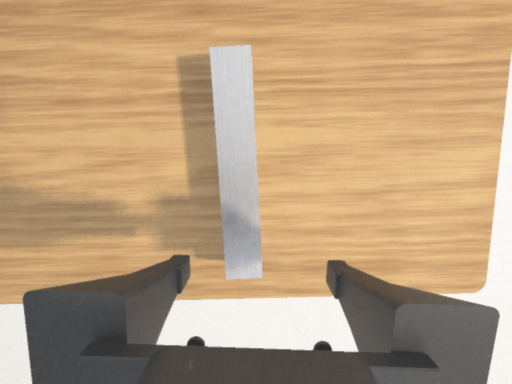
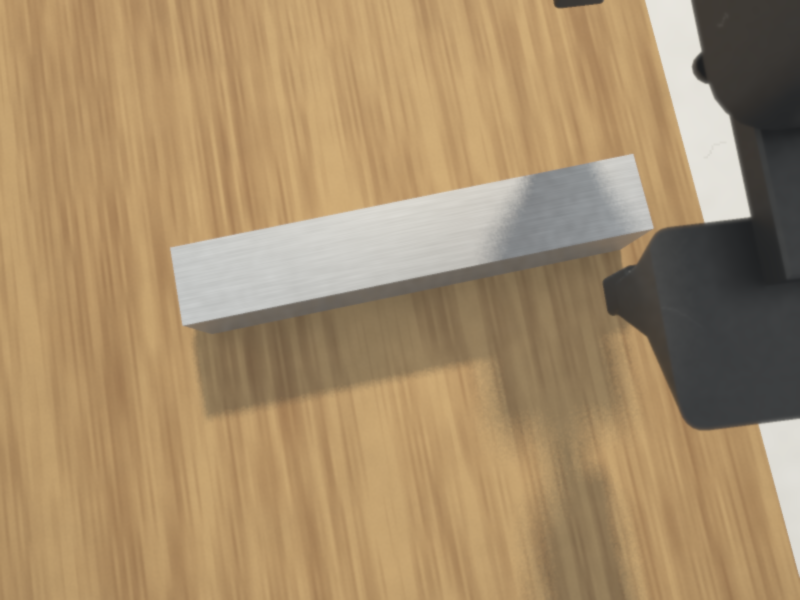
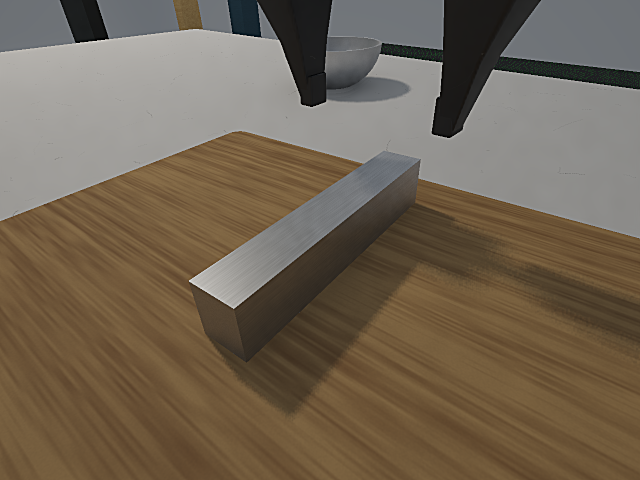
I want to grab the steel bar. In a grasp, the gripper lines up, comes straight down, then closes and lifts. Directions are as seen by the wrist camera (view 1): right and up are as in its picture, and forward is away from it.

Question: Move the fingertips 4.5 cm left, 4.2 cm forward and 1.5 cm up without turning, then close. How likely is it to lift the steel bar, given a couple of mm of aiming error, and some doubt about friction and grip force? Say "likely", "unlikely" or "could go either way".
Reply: unlikely
